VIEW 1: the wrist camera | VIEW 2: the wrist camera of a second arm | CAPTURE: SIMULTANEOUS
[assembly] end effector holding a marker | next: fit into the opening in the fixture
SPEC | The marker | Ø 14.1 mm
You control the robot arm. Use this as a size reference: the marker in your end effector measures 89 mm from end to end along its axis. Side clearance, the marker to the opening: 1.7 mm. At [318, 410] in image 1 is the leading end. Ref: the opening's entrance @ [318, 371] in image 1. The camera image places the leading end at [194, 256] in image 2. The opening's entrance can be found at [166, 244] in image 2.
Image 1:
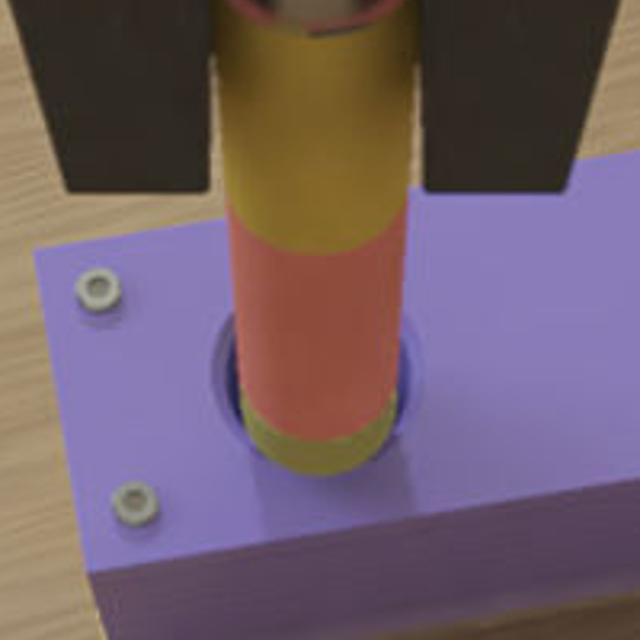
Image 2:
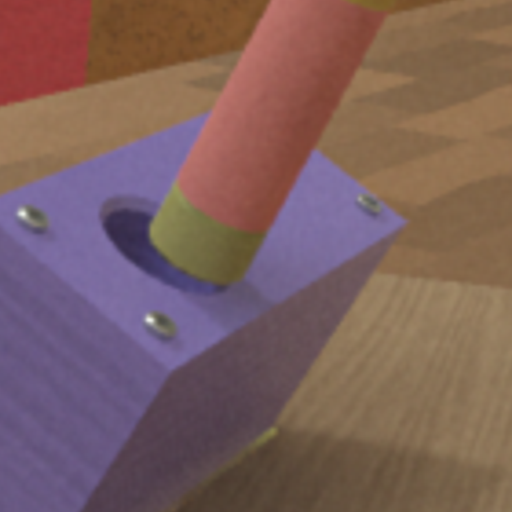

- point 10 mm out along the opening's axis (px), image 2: [205, 184]
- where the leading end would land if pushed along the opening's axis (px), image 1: [318, 415]
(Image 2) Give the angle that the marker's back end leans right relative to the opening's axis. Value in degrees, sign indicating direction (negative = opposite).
-4
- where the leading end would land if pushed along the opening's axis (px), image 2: [188, 266]
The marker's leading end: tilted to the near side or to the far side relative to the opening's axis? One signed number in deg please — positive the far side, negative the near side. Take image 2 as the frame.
-1
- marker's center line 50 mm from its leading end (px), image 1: [316, 118]
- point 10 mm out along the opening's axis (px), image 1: [319, 329]
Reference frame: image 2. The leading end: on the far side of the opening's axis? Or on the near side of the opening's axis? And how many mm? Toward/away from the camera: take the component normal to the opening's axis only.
near side, 2 mm
